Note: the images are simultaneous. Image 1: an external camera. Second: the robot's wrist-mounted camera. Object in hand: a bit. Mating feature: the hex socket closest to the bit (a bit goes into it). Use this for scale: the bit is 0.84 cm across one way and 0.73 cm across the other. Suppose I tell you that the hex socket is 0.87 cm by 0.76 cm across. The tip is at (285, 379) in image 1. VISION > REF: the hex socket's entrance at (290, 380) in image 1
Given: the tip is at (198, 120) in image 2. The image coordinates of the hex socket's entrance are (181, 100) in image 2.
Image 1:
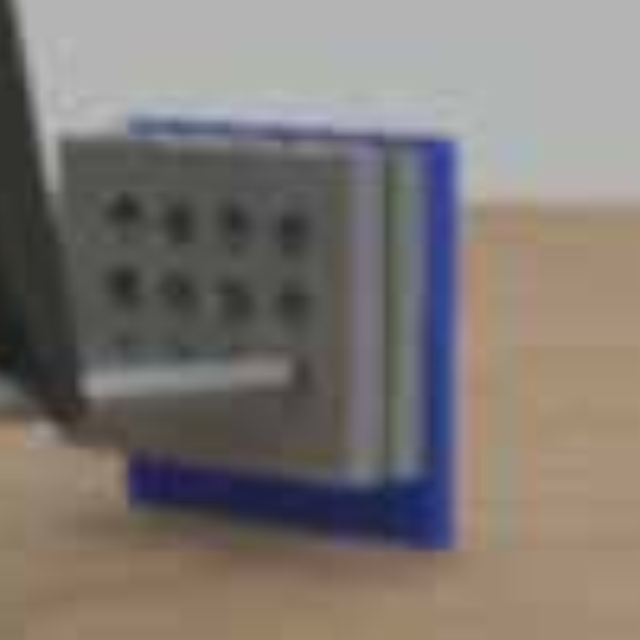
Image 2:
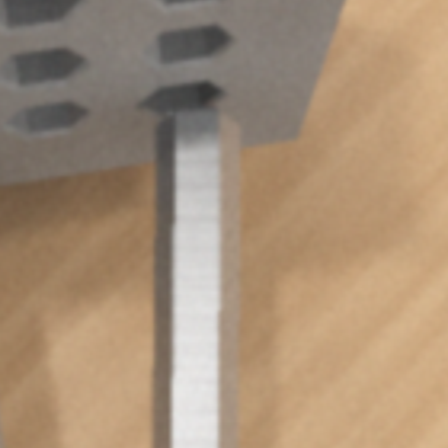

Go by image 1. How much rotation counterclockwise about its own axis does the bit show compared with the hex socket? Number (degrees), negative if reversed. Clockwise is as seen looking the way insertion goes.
+3
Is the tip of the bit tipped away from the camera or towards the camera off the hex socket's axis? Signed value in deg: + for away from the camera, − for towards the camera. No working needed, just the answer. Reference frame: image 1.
-10
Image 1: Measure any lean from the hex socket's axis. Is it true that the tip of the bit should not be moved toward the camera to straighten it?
Yes
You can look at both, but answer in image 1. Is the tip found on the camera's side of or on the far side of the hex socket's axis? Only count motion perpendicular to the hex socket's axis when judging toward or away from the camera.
Camera's side
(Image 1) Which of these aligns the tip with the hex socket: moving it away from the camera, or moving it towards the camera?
Away
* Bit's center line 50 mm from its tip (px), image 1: (31, 398)
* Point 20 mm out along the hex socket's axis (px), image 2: (215, 293)
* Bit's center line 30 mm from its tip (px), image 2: (195, 416)
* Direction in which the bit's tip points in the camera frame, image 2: [0.01, -0.99, 0.11]
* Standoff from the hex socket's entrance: 2.4 mm
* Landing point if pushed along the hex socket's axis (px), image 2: (193, 96)
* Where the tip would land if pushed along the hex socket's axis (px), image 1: (295, 378)
